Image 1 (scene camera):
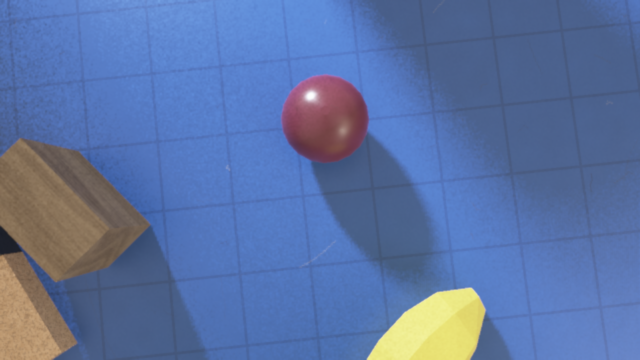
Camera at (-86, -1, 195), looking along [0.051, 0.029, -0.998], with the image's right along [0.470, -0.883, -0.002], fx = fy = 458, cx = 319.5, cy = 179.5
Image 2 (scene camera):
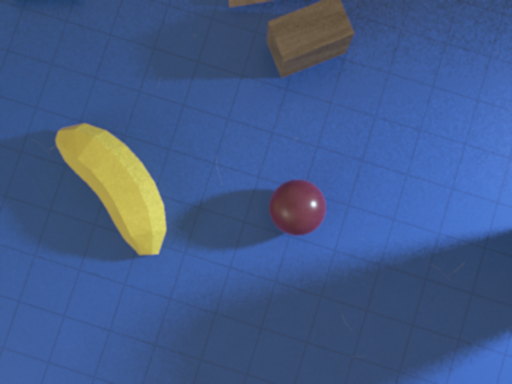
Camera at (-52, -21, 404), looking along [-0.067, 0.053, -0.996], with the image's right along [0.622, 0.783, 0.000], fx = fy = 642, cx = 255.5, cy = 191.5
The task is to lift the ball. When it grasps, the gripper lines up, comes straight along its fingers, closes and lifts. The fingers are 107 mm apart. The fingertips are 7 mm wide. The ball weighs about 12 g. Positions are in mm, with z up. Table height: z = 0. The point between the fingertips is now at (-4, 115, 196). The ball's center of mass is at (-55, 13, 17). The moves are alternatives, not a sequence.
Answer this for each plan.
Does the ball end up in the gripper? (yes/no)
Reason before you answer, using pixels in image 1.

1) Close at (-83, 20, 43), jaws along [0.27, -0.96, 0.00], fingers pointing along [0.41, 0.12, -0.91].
Open fingertips: (113, 133) and (427, 201)
Their height above the table: 43 mm
Way in: clear.
Between the pads: nothing. They close 19 mm short of it.
Answer: no

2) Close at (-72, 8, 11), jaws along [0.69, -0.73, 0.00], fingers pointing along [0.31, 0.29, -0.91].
Open fingertips: (188, 199) and (445, 128)
Their height above the table: 11 mm
Way in: clear.
The fingers overlap it by 9 mm from their tips.
They only catch its edge, so the first finger pushes it aside.
Answer: no

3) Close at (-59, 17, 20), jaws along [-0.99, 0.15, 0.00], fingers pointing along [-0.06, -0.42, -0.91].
Open fingertips: (228, 234) and (393, 13)
Their height above the table: 20 mm
Way in: clear.
The fingers overlap it by 14 mm from their tips.
Width at the pads: 33 mm
Once gripped, the pads press on it about 15° from head-on.
Weight: about 12 g
Center of mass: (325, 119)
The pads can hold that.
Answer: yes
